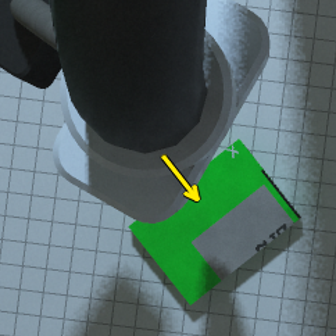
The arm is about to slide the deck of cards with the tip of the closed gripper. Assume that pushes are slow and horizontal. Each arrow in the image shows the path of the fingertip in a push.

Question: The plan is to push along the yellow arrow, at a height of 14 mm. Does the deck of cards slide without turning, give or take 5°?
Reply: Yes
